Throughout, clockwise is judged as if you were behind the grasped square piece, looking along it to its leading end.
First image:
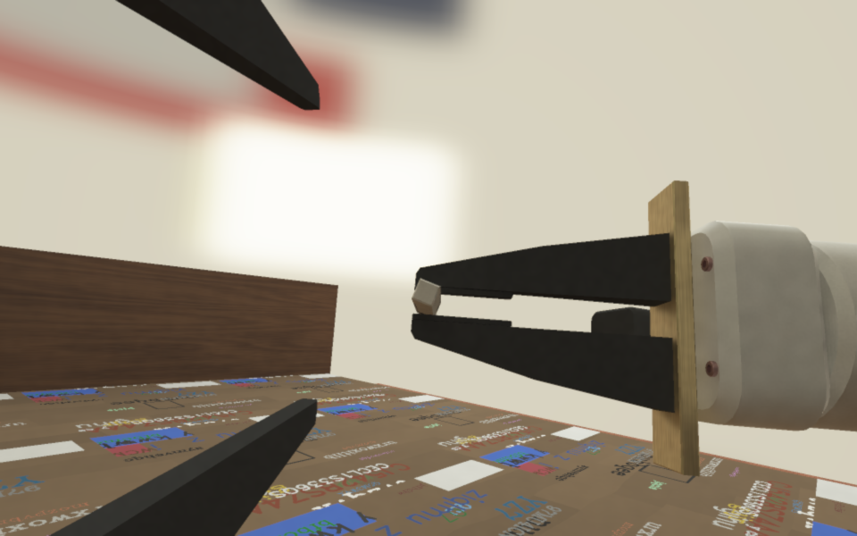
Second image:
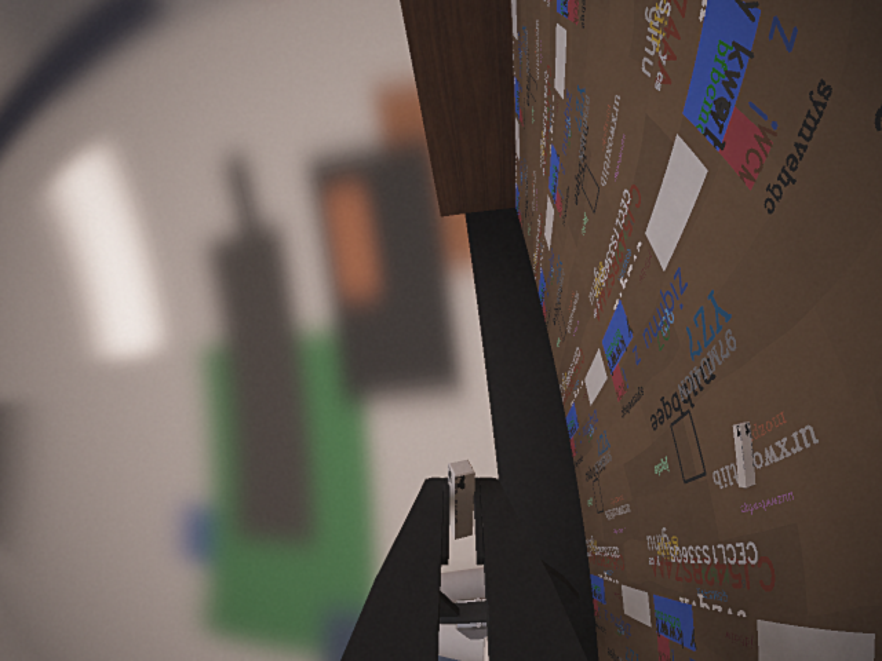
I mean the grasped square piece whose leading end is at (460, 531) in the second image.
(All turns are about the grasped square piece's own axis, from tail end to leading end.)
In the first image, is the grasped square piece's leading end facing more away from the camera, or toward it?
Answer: toward
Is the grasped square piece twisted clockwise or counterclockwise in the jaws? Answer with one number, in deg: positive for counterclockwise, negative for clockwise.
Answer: 18.4
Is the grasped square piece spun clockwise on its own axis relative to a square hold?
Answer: no
